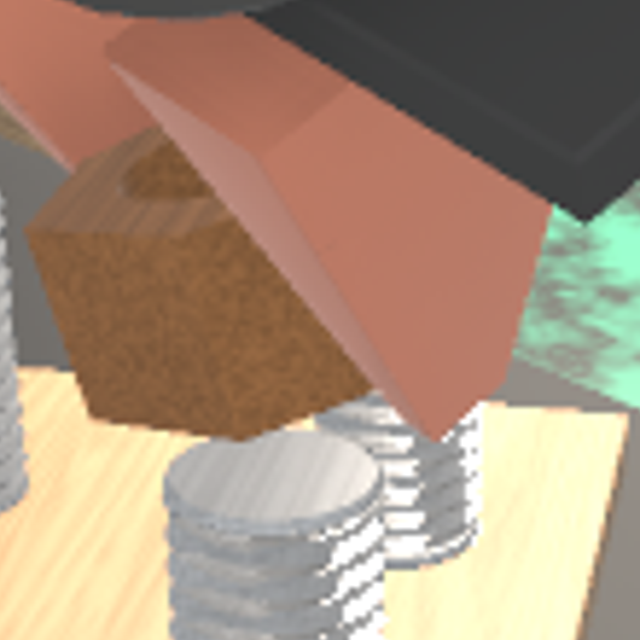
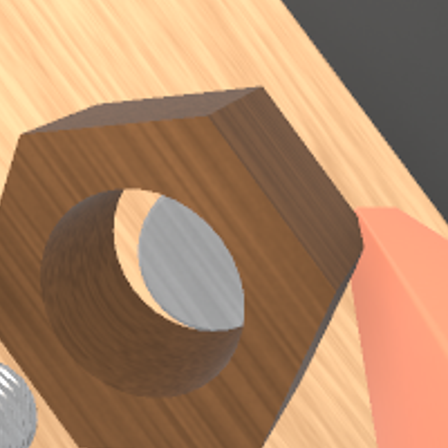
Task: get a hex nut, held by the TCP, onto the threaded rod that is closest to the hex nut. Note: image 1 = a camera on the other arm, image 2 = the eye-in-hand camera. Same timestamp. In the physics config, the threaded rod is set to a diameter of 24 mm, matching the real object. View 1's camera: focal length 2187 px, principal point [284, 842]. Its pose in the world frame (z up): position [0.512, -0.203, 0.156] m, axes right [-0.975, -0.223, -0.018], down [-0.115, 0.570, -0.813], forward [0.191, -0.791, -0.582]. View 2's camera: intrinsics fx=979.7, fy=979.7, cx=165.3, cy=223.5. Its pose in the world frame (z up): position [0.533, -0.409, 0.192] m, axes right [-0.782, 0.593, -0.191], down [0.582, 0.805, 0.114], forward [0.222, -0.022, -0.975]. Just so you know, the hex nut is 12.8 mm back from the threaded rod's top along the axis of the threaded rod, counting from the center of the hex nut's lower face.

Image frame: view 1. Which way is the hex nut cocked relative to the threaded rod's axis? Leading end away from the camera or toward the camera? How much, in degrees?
Toward, 2°
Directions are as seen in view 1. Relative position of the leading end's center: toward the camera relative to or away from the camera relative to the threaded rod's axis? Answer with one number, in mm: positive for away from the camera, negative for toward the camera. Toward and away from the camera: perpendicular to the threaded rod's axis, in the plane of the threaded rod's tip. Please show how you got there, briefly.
Leading end at [295, 345], threaded rod at [273, 471]
Gap along the axis ≈ 12.8 mm
Pushed straight on, it lands at [297, 461]
Its miss has a component of 10.0 px away from the camera
Scale that way ≈ 4.24 px/mm
Offset = 10.0 / 4.24 = 2.4 mm
=> 2.4
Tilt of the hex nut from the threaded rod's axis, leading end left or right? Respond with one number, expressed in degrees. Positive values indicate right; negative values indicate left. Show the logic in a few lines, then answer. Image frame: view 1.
Leading end at [295, 345]
10 mm back along its center line: [268, 252]
If it were straight, that would be at [293, 249]
The difference has a component of 25.3 px left
At about 10.13 px/mm, that's 25.3 / 10.13 = 2.5 mm
Its rear end leans asin(2.5 / 10) = 14° that way, so its leading end points right
=> 14
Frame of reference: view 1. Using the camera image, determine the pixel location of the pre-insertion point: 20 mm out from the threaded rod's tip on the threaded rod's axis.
[268, 286]
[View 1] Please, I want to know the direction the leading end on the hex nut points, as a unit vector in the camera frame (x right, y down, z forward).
[0.27, 0.80, 0.53]
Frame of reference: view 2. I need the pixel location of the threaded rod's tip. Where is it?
[215, 254]
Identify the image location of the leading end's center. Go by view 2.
[200, 242]
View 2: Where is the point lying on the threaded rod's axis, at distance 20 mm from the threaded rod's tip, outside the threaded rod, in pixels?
[192, 278]
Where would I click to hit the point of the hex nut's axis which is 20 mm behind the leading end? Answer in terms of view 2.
[139, 295]
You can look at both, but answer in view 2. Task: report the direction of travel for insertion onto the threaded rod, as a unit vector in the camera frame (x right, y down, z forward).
[0.19, -0.11, 0.97]
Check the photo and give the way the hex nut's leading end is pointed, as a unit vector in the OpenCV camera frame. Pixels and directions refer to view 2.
[0.37, -0.28, 0.89]
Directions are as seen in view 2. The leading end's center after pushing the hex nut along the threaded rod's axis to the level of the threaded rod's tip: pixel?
[214, 230]
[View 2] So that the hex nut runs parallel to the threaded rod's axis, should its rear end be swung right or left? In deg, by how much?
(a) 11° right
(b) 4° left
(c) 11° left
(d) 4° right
a
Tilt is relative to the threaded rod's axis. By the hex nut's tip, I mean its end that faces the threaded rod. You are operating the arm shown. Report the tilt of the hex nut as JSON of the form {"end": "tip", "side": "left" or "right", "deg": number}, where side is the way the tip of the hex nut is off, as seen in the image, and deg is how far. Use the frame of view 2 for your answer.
{"end": "tip", "side": "right", "deg": 11}
